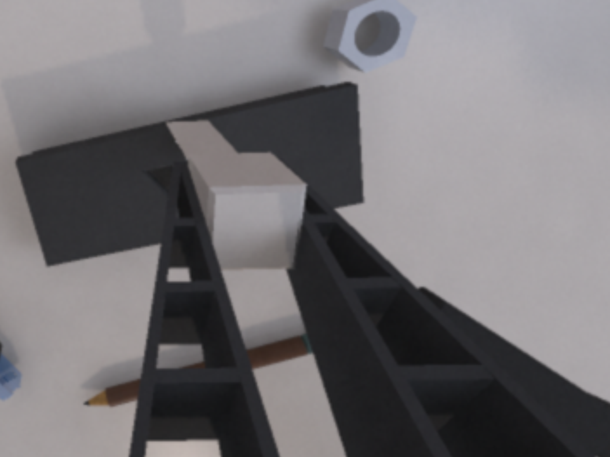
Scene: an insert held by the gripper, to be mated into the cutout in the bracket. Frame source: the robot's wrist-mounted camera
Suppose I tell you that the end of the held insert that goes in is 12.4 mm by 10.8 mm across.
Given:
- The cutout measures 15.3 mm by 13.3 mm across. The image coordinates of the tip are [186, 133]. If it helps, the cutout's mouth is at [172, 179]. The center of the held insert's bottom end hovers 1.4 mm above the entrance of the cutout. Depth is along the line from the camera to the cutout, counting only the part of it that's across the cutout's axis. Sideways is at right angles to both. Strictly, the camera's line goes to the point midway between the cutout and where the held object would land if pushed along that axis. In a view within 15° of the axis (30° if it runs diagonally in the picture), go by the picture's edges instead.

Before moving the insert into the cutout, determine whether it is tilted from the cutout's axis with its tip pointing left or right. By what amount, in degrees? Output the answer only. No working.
0°
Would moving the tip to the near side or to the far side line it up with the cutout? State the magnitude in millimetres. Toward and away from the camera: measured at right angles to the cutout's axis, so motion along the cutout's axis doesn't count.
Far side, 11.9 mm
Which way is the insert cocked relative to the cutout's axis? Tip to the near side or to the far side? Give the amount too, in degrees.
0°
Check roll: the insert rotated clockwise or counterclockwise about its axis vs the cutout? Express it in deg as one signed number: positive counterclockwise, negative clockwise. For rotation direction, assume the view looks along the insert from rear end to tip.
-12
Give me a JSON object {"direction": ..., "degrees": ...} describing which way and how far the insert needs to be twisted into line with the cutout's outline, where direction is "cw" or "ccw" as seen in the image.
{"direction": "ccw", "degrees": 12}
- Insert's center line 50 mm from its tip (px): [233, 201]
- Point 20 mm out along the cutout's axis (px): [184, 206]
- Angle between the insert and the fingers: 21°
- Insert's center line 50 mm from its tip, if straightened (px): [232, 201]
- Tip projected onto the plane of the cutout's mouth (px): [185, 131]
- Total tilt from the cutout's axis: 0°
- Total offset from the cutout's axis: 15.6 mm
